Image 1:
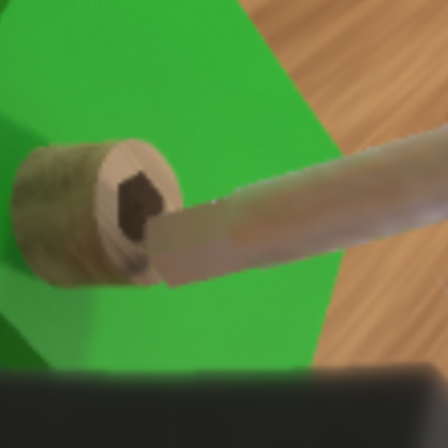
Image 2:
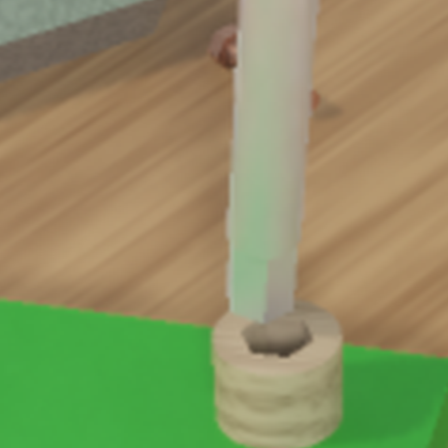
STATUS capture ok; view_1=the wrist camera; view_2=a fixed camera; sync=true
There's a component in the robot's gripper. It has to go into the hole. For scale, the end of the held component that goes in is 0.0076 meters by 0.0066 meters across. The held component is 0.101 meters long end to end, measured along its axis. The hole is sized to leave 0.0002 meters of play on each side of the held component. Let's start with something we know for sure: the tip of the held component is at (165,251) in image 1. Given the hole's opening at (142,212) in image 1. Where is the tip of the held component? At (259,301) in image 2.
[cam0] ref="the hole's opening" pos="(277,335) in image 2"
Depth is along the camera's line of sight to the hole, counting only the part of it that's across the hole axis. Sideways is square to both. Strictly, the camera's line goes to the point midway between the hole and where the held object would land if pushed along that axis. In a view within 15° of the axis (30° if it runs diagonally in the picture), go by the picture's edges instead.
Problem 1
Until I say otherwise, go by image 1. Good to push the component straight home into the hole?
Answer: Not yet. Swing the component's back end 9 deg toward the bottom of the picture, pivoting on its tip. Roll it 10 deg anticlockwise, as seen from its back end. Move the component 3.7 mm toward the top of the picture. Then guide it straight in.
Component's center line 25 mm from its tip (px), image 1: (395,188)
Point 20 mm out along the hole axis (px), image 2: (271,180)
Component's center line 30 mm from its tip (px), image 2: (273,89)
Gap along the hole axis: 2.1 mm
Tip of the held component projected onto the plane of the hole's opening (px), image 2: (260,317)
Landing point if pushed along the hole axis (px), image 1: (147,251)
